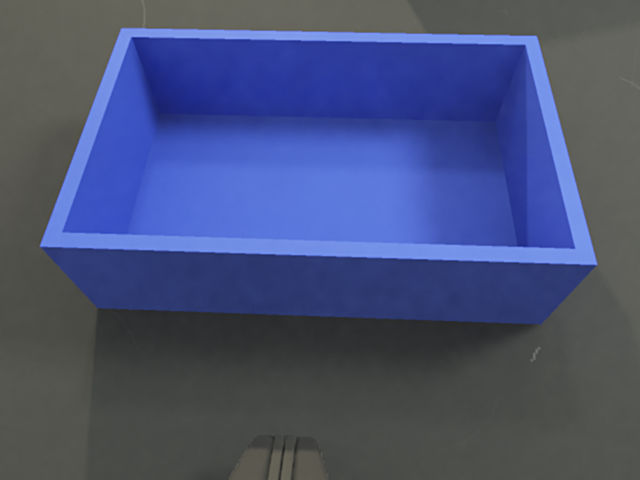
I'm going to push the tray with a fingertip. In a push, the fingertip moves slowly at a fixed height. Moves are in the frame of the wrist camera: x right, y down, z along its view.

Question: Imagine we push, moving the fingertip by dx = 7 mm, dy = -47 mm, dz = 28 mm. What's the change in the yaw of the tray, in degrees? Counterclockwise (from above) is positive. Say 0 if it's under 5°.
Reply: 0
